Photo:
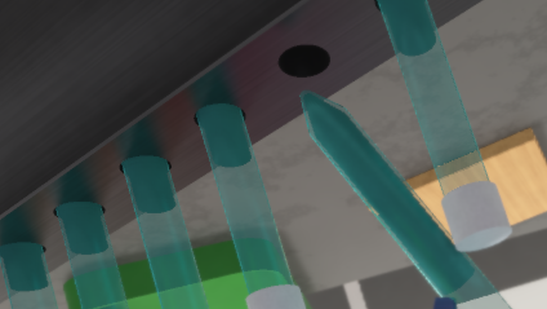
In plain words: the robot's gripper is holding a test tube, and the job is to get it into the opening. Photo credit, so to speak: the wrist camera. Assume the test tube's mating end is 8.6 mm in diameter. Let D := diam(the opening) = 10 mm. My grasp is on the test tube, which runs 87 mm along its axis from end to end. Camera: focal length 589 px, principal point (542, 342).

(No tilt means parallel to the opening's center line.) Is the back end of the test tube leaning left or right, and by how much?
Right, 19°

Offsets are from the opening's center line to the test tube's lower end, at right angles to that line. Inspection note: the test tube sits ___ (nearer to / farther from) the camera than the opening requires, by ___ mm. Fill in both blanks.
Nearer to, 1 mm

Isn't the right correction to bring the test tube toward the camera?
No

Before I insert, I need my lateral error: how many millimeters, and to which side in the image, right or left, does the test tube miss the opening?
2 mm, left

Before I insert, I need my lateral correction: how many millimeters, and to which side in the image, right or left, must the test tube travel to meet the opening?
2 mm, right

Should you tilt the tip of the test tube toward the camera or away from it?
toward

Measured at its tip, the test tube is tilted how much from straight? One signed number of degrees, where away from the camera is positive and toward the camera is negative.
+7°
